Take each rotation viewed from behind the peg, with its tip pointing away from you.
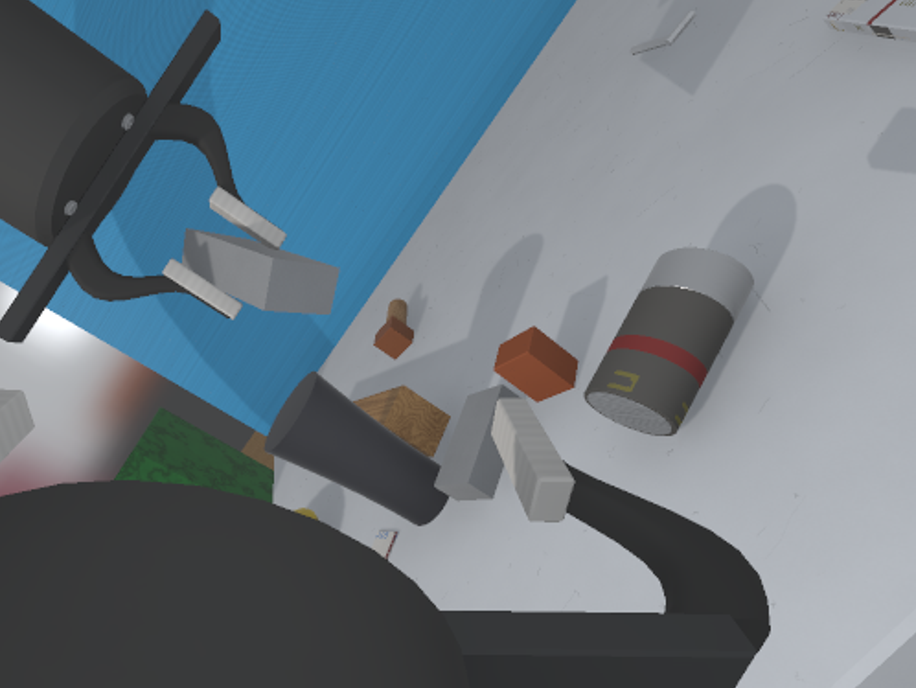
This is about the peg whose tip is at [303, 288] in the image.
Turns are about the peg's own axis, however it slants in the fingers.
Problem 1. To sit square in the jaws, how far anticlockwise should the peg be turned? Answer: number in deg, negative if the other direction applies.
28
